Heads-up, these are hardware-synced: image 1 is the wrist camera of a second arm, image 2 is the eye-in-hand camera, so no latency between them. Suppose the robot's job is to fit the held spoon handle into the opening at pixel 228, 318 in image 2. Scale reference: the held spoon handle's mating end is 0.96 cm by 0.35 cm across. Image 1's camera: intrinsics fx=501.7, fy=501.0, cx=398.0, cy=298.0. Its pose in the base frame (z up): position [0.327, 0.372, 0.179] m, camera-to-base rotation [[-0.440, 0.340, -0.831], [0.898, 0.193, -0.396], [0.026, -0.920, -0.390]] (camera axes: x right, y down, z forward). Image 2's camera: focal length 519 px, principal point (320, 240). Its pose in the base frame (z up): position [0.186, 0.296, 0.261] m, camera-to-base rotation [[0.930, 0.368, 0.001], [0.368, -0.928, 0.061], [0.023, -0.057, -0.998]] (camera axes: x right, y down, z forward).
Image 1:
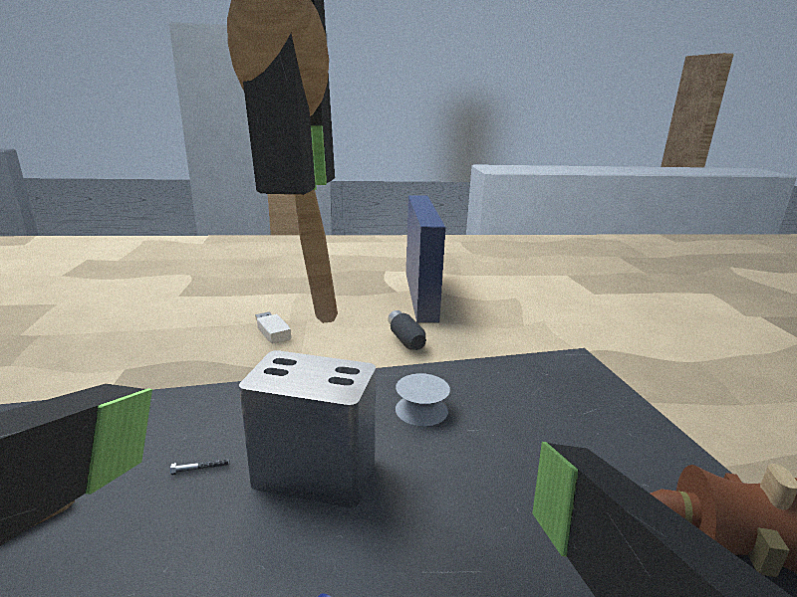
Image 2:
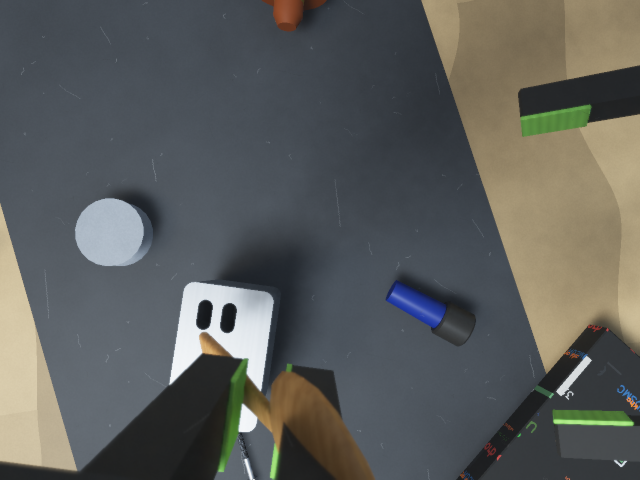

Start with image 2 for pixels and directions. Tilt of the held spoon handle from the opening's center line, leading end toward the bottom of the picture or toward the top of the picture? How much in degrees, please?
up, 2°

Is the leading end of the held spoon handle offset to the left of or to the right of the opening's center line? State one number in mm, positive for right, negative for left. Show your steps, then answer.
Leading end at (204, 343), opening at (228, 318)
Gap along the axis ≈ 27.8 mm
Pushed straight in, it lands at (218, 333)
Its miss has a component of 9.6 px left
Scale that way ≈ 2.58 px/mm
Offset = 9.6 / 2.58 = 3.7 mm
=> -3.7

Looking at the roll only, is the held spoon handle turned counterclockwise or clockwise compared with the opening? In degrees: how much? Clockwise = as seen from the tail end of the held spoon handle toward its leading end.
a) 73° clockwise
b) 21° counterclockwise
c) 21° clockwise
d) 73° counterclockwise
b

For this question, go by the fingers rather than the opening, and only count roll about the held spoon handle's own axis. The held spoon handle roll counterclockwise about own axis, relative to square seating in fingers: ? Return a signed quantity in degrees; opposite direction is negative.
21

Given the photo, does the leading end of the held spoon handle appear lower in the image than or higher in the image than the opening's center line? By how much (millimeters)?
lower, 6.0 mm

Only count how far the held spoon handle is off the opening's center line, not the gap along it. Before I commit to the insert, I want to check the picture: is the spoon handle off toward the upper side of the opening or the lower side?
It's off toward the lower side in the picture.
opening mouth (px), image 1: (340, 381)
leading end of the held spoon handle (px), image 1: (327, 320)
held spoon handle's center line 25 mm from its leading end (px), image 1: (319, 276)
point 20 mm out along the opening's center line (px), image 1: (340, 341)
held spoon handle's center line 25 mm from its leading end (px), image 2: (217, 357)
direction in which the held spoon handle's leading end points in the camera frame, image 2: [-0.36, 0.02, 0.93]
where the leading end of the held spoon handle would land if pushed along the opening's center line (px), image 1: (329, 375)
